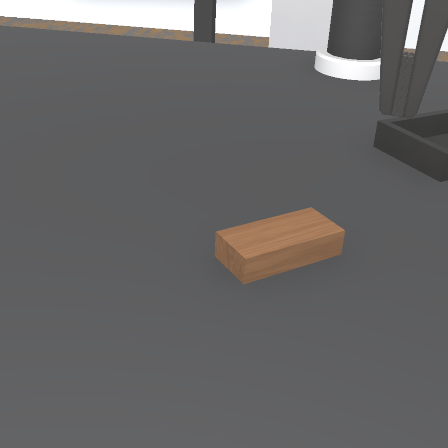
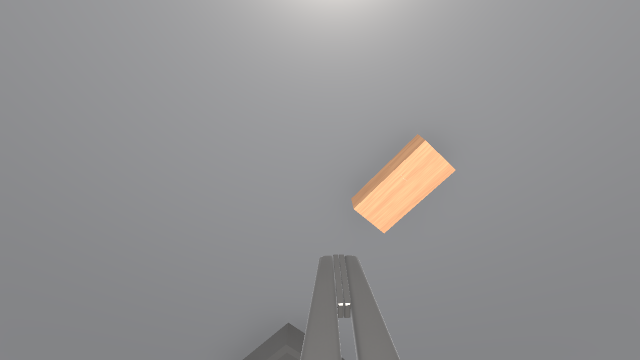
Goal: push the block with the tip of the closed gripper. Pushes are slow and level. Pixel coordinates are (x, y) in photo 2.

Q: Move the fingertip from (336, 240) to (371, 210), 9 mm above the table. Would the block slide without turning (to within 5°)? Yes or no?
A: Yes
